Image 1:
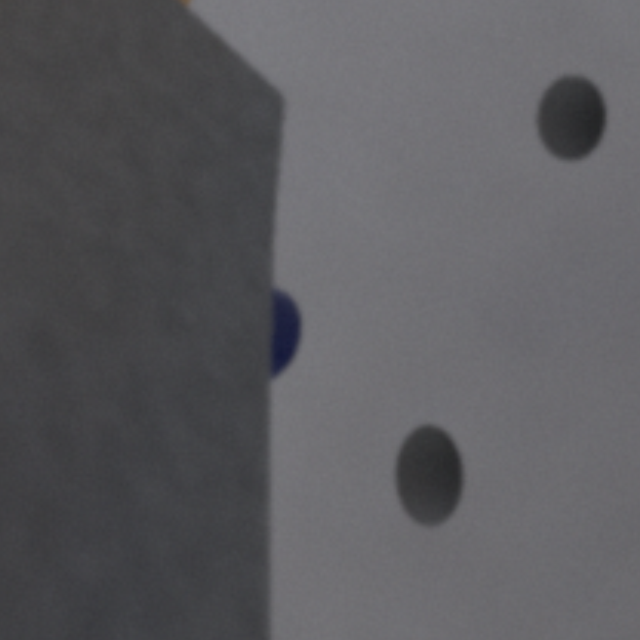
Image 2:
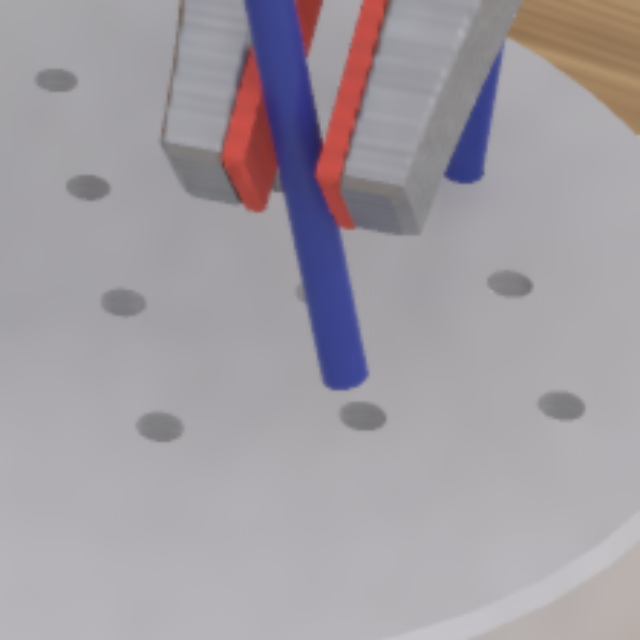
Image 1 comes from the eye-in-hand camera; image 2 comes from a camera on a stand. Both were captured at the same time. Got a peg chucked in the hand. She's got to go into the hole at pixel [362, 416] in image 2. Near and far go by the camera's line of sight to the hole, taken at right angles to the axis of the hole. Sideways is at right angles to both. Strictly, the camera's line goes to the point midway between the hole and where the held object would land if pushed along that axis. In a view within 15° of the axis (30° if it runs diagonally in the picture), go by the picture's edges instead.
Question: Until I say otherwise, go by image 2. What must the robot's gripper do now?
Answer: Swing the peg's back end 16° right and 2° toward the camera, pivoting on its tip. Move the peg 2.3 mm right and 7.7 mm away from the camera. Then guide it straight in.
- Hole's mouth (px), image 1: (428, 475)
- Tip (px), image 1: (263, 334)
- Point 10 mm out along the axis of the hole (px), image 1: (310, 493)
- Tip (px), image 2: (345, 376)
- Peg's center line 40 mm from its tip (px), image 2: (275, 30)
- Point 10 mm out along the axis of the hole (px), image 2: (373, 339)
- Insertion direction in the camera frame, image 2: [-0.05, 0.77, 0.63]
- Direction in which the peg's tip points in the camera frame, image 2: [0.22, 0.80, 0.56]
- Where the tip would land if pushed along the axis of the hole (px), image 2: (333, 458)
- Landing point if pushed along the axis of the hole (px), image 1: (385, 332)
